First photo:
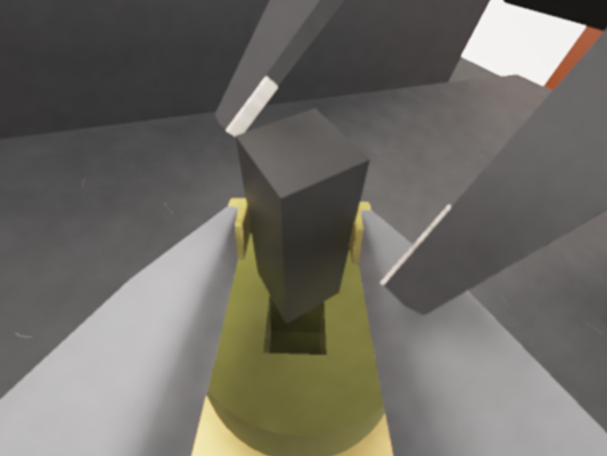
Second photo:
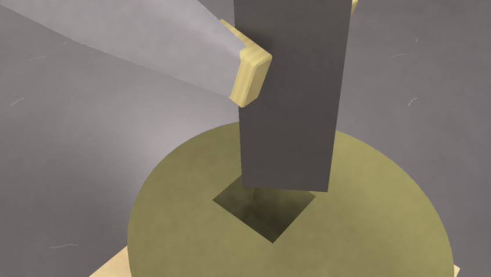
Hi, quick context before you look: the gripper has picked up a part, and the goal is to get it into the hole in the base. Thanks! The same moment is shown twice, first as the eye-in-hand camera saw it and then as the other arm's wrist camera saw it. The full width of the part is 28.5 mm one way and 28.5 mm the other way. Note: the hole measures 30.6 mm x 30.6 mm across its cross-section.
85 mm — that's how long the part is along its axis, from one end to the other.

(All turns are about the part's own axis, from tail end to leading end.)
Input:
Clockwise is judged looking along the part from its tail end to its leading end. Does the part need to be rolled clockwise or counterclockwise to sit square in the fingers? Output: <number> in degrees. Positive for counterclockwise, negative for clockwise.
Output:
-32
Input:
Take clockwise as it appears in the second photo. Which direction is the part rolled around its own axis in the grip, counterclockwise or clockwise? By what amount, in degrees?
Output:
counterclockwise, 32°
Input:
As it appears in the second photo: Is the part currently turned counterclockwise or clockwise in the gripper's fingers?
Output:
counterclockwise
